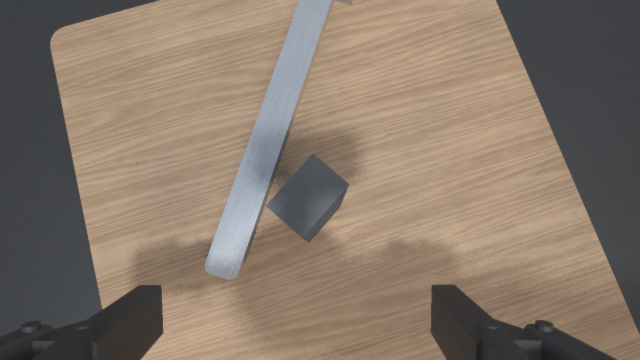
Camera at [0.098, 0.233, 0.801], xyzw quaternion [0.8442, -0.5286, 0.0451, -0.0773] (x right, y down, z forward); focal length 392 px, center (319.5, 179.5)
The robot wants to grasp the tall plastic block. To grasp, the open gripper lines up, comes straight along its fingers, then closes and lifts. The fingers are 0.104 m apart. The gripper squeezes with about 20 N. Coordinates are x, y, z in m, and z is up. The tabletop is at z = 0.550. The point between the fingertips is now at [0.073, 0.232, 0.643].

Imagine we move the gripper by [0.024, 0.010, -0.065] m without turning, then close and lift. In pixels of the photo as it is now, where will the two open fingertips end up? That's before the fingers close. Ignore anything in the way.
[215, 244] and [399, 243]

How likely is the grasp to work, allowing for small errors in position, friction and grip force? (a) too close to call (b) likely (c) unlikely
c

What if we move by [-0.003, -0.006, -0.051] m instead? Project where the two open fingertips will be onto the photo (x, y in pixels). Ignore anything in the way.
[209, 305] and [412, 305]

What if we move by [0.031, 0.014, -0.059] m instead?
[211, 230] and [400, 229]
